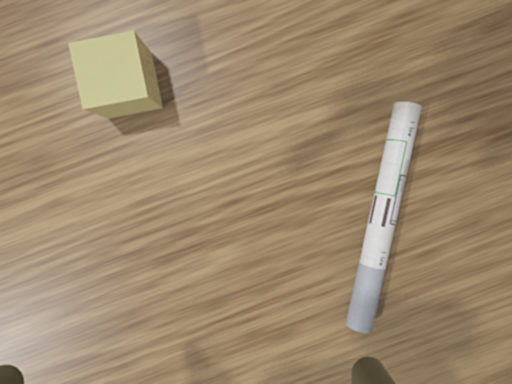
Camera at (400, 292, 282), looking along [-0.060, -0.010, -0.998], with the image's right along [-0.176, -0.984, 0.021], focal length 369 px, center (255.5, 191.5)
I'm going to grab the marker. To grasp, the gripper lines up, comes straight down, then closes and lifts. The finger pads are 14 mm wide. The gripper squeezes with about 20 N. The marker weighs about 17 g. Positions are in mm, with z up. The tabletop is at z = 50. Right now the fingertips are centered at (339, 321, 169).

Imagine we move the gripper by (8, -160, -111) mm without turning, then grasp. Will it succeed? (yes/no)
no

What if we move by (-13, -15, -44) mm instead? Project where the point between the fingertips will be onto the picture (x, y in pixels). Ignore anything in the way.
(246, 344)

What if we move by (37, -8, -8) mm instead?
(196, 256)

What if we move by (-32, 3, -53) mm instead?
(215, 381)
